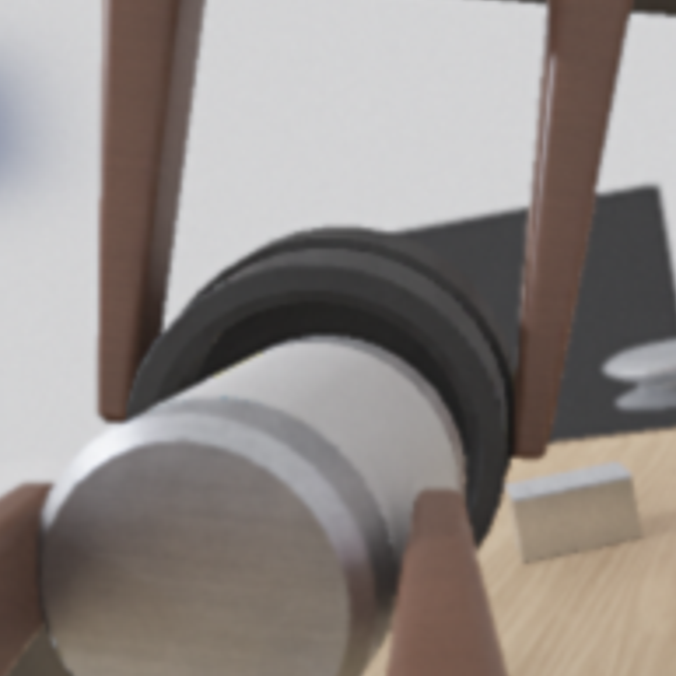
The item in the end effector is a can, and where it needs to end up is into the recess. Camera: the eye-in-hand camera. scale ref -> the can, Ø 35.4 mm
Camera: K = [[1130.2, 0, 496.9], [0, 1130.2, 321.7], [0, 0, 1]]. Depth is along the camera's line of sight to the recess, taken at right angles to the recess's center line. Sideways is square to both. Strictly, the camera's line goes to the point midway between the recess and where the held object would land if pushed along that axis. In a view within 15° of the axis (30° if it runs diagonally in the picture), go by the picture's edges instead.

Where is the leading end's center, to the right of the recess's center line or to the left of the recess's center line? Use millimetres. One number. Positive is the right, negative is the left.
3.3
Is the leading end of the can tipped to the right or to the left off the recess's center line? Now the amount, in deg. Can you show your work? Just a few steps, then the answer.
Leading end at (338, 464)
30 mm back along its center line: (249, 546)
If it were straight, that would be at (299, 554)
The difference has a component of 49.0 px to the left
At about 9.38 px/mm, that's 49.0 / 9.38 = 5.2 mm
Its tail end leans asin(5.2 / 30) = 10° that way, so its leading end points to the right
So: Right, 10°
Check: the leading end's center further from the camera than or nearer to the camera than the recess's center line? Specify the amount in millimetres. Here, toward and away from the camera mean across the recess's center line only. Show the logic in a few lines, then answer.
Leading end at (338, 464), recess at (315, 455)
Gap along the axis ≈ 10.3 mm
Pushed straight in, it lands at (348, 441)
Its miss has a component of 26.0 px nearer to the camera
Scale that way ≈ 6.72 px/mm
Offset = 26.0 / 6.72 = 3.9 mm
So: Nearer, 3.9 mm
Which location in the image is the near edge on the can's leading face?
(385, 362)
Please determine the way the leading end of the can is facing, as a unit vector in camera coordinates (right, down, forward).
[0.18, -0.17, 0.97]
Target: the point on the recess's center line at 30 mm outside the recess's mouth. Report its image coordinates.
(275, 535)
